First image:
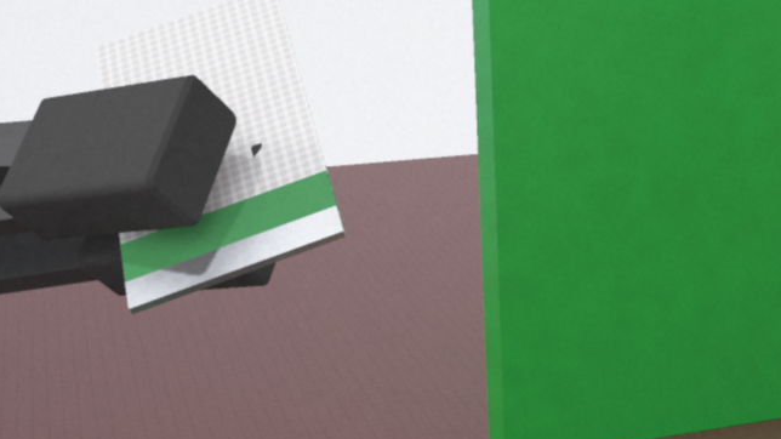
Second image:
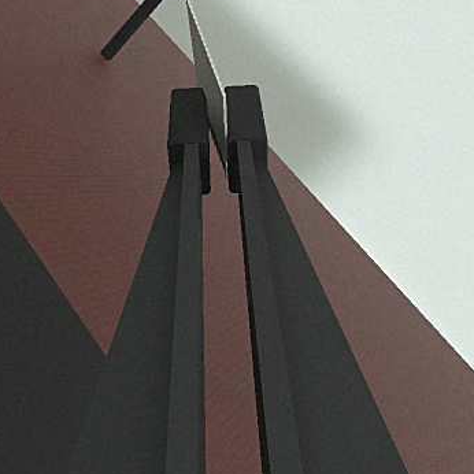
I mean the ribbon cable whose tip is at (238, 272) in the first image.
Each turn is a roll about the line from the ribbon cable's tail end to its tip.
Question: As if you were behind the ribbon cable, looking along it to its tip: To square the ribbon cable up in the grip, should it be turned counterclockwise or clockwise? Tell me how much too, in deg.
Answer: 16 deg clockwise
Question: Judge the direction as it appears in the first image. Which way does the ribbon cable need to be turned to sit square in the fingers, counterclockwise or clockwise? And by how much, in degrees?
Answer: 16 deg counterclockwise
